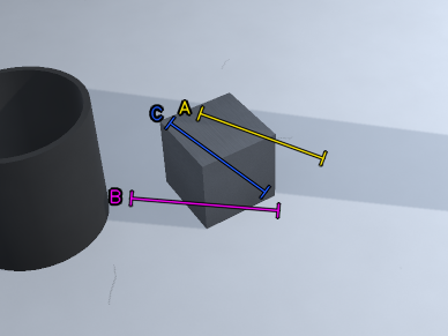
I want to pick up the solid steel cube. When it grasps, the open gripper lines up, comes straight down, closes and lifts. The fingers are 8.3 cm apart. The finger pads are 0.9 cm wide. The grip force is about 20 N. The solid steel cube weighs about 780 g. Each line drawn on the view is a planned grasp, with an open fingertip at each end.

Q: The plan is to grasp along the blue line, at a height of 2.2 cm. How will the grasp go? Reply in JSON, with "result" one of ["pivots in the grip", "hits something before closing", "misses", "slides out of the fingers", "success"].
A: {"result": "success"}
